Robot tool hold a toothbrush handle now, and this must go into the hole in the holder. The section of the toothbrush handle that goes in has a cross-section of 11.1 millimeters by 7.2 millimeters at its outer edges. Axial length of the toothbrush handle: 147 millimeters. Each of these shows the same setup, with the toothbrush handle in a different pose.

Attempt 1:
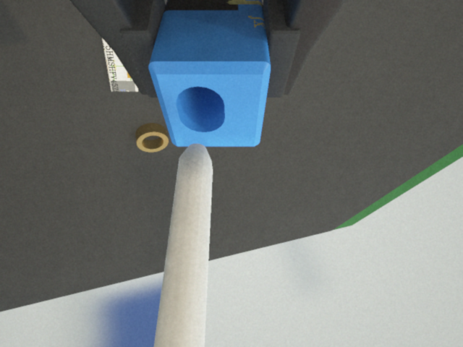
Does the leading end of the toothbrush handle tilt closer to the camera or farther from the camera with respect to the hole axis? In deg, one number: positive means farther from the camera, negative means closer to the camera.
0
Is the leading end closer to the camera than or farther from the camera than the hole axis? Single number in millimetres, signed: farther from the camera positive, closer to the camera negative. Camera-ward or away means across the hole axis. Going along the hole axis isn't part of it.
0
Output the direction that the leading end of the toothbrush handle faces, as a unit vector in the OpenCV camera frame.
[0.00, -0.85, 0.53]

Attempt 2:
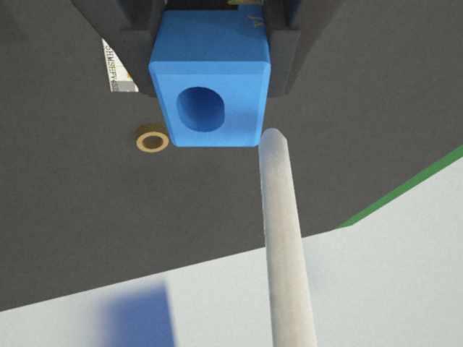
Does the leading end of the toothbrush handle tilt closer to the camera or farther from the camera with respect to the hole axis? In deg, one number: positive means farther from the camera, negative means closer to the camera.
0
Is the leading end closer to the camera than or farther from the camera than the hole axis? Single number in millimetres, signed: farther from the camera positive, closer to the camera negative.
5
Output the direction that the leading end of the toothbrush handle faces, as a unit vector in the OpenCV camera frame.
[0.00, -0.85, 0.53]

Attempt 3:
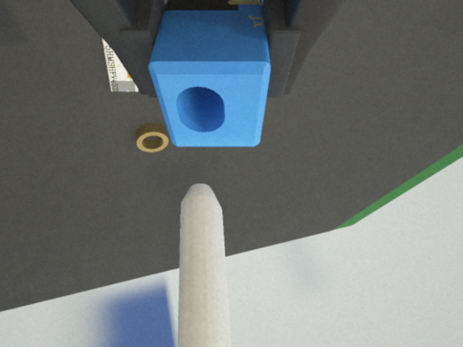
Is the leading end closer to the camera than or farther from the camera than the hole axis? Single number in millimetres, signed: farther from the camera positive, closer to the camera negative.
0
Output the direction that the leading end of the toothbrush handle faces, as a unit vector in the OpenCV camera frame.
[-0.08, -0.85, 0.53]

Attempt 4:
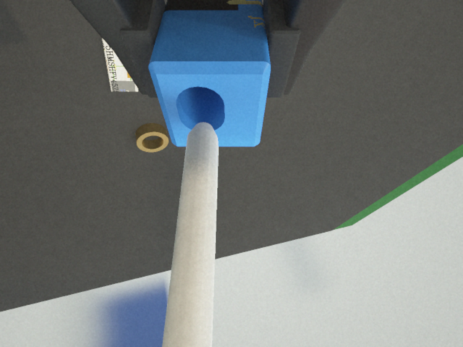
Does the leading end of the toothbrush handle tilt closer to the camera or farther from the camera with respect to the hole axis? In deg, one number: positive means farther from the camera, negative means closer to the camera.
0
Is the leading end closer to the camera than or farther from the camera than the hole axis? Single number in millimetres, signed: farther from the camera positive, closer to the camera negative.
0
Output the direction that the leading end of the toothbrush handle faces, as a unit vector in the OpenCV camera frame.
[0.00, -0.85, 0.53]

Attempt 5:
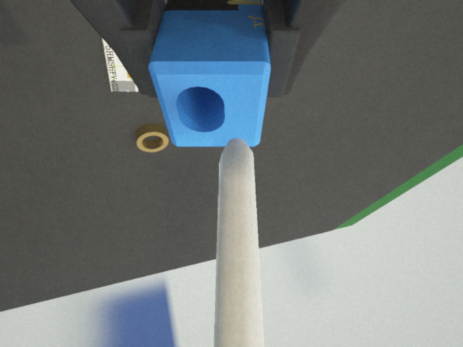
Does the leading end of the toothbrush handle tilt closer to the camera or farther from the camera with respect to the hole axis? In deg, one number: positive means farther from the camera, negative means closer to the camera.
0
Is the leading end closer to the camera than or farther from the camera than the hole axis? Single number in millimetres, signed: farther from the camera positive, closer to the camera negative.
-1
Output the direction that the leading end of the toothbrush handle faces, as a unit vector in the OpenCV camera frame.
[0.00, -0.85, 0.53]
